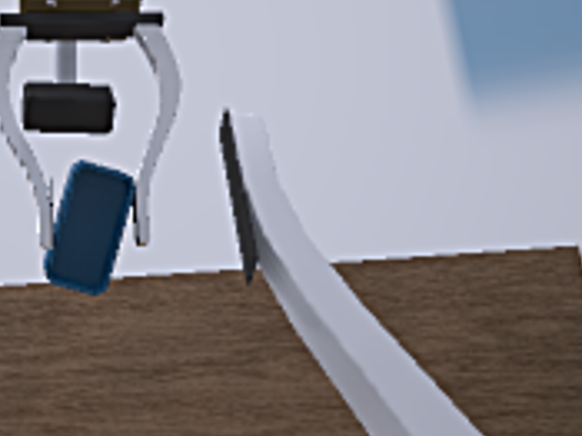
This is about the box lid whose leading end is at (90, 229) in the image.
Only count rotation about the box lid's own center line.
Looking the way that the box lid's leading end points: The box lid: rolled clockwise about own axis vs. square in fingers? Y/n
no
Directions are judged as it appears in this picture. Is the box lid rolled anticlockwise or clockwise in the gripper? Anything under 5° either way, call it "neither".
clockwise
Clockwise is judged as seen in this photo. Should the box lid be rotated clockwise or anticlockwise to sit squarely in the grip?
anticlockwise
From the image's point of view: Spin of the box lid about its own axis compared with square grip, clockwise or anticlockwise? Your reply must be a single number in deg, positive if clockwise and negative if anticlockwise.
17
